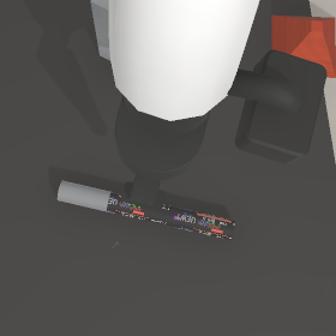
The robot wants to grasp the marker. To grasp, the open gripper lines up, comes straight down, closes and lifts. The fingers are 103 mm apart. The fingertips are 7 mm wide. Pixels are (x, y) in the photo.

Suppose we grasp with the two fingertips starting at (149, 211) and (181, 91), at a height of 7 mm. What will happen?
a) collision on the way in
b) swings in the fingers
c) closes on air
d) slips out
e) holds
a
